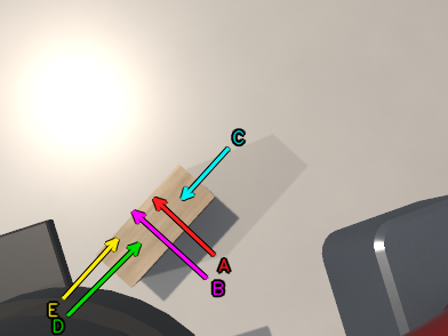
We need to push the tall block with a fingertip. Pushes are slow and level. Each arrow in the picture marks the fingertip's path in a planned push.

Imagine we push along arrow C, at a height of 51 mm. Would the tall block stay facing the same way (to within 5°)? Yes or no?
Yes
